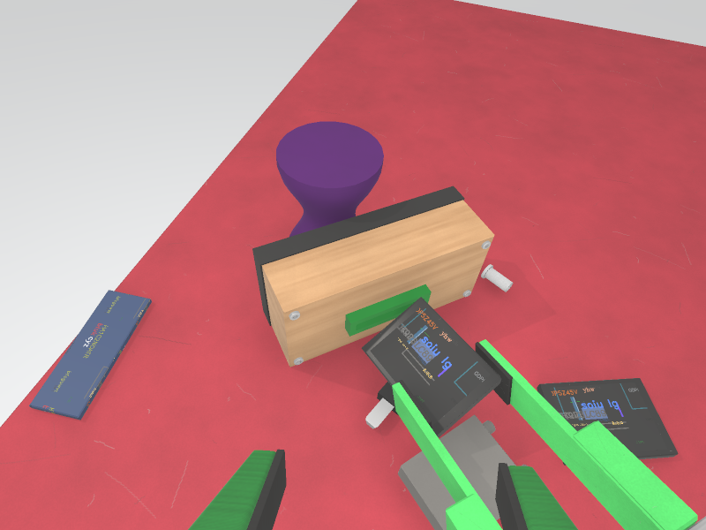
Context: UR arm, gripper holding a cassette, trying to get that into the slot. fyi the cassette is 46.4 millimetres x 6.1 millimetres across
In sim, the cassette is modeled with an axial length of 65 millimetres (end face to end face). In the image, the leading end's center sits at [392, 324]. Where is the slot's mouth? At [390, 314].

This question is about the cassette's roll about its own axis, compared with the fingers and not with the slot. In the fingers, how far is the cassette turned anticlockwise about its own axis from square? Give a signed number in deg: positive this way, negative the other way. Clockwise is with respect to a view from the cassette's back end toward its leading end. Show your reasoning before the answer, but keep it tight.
Across its leading end, its midline runs from [362, 349] to [422, 298]
Square in the fingers, that would run from [360, 344] to [423, 305]
So it's rolled about 19° anticlockwise
Final answer: 19
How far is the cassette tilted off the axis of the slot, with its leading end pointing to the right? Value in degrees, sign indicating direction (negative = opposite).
-9
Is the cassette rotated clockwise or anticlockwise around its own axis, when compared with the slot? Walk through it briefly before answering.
Across its leading end, its midline runs from [362, 349] to [422, 298]
Matched to the slot, that would run from [360, 342] to [423, 306]
So it's rolled about 24° anticlockwise
Final answer: Anticlockwise
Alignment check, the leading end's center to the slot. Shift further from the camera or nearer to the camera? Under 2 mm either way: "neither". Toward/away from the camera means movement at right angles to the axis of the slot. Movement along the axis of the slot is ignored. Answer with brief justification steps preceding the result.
Leading end at [392, 324], slot at [390, 314]
Gap along the axis ≈ 7.6 mm
Pushed straight in, it lands at [386, 314]
Its miss has a component of 2.3 px nearer to the camera
Scale that way ≈ 0.75 px/mm
Offset = 2.3 / 0.75 = 3.1 mm
Final answer: Further
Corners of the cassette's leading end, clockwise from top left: [361, 348], [421, 296], [423, 300], [364, 351]
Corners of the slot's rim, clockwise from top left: [356, 324], [424, 297], [423, 304], [355, 330]
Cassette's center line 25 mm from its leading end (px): [419, 354]
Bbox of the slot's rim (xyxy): [355, 297, 424, 330]
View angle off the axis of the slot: 64°
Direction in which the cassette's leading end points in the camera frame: [-0.56, -0.61, 0.57]
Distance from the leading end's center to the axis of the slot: 3.8 mm
